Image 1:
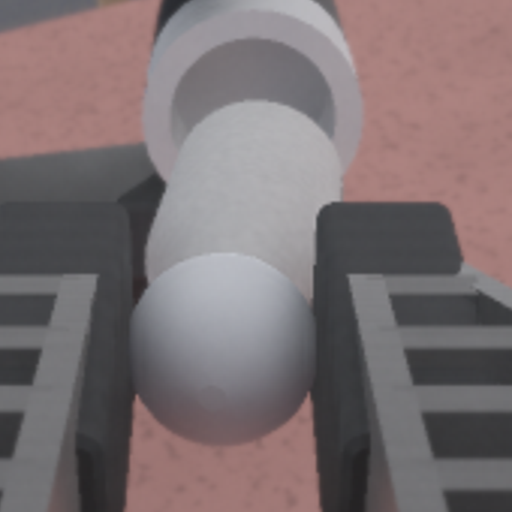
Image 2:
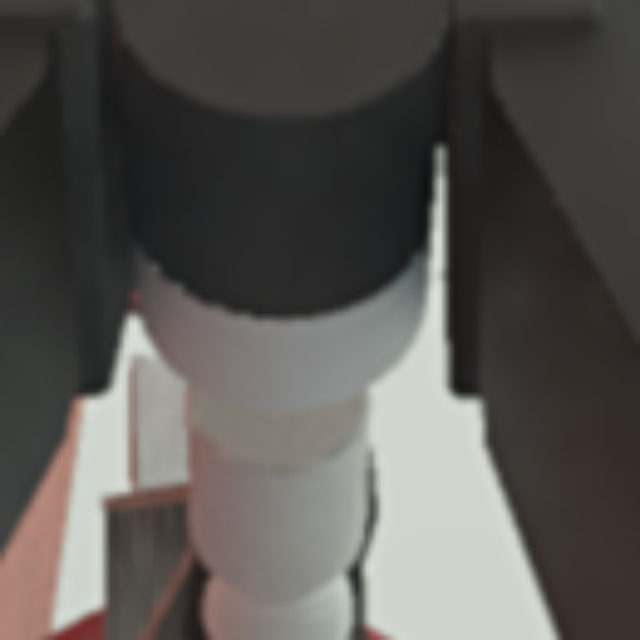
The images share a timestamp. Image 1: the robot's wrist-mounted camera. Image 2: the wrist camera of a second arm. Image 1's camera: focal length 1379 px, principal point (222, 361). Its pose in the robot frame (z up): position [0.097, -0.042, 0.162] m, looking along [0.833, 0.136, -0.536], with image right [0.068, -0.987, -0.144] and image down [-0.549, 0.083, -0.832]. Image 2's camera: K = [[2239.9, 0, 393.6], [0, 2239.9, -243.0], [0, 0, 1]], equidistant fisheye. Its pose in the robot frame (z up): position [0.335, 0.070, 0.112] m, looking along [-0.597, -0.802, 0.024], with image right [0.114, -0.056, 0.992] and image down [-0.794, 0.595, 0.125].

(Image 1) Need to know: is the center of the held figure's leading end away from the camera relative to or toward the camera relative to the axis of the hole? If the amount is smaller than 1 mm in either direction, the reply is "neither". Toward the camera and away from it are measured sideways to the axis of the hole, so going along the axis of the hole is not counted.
neither
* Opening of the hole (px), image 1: (252, 120)
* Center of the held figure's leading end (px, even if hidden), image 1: (258, 179)
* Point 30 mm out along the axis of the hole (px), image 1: (260, 254)
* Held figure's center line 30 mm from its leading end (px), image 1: (222, 352)
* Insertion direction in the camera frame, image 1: [0.00, -0.48, 0.88]
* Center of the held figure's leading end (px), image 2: (277, 395)
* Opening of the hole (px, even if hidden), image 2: (281, 288)
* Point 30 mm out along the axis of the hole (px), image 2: (281, 501)
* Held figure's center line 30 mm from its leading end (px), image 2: (278, 611)
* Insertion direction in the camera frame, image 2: [0.04, -0.75, -0.66]
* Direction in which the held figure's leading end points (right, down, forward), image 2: [0.04, -0.81, -0.58]
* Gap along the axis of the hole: 14 mm
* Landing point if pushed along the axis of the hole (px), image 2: (277, 285)
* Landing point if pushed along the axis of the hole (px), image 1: (255, 122)
